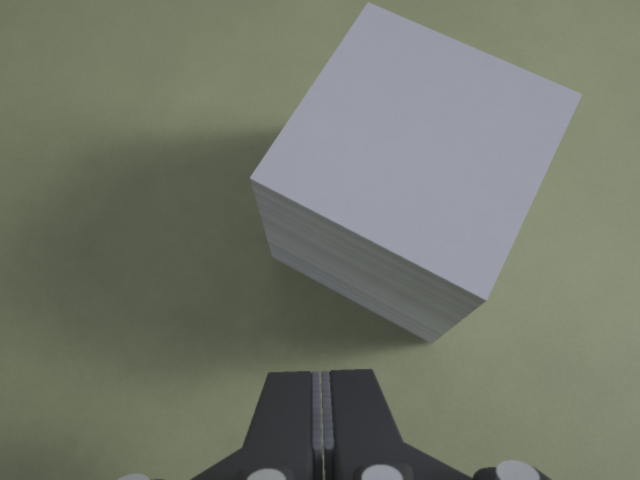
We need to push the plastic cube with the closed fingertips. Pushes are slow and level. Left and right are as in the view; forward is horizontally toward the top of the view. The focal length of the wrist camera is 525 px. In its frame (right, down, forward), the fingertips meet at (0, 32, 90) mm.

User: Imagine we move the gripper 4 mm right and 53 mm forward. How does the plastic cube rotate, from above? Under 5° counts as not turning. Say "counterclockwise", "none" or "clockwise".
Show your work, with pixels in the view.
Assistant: The push goes from (322, 424) to (341, 150).
In the view, it goes mostly up.
The center of mass is at (402, 188). Projected to the push's height, it's at (412, 160).
The push's line passes left of the center of mass.
Pushing up, left of the center of mass, turns it clockwise.
Answer: clockwise

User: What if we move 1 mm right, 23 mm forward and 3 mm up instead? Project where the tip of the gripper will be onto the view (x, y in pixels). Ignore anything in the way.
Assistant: (325, 290)

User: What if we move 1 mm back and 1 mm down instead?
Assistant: (322, 433)

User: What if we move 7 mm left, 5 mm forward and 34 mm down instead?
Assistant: (294, 403)

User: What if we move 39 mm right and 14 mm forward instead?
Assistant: (540, 342)
